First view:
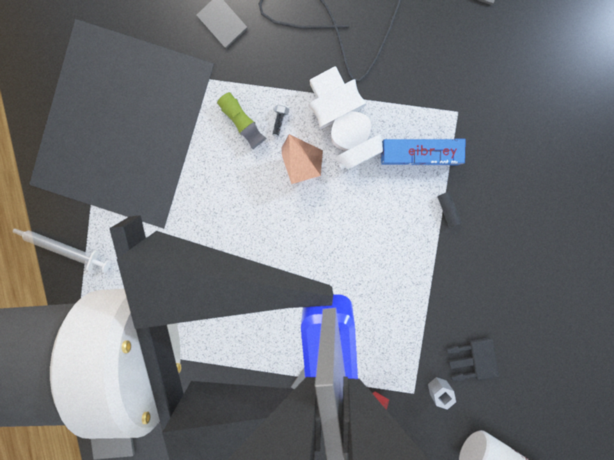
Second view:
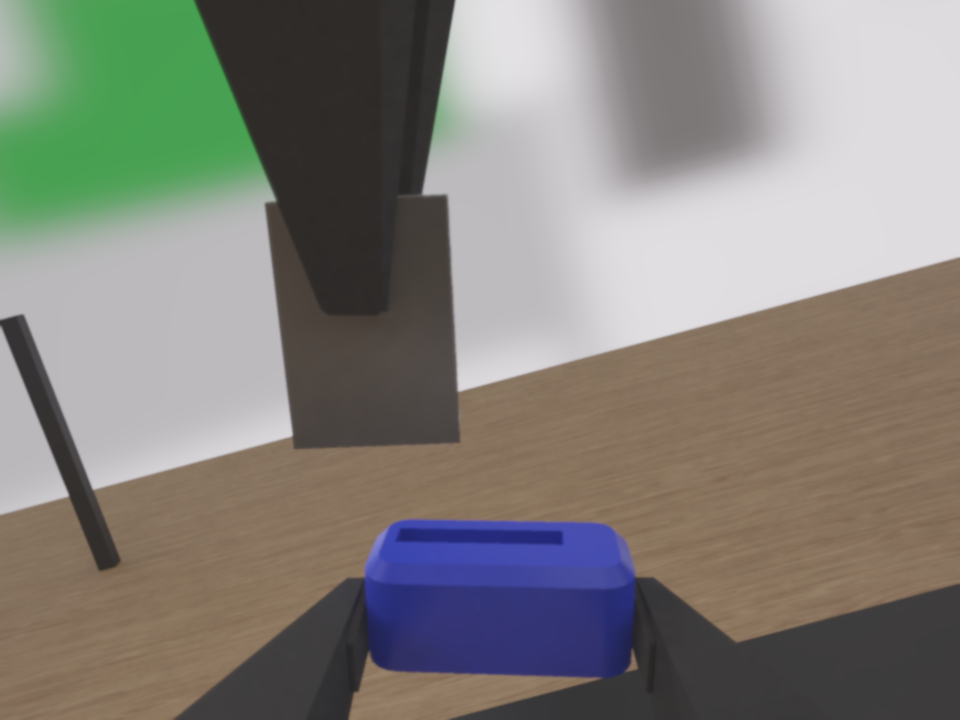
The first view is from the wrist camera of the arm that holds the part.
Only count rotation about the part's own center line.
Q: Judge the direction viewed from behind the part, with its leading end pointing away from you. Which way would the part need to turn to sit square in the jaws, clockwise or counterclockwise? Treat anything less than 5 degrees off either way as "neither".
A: Clockwise

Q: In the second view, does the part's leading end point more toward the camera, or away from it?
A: Away

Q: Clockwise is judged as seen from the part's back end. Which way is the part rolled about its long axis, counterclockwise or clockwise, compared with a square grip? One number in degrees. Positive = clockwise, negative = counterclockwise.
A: -8

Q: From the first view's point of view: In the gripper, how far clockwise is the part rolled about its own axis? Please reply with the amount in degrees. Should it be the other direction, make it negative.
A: -8
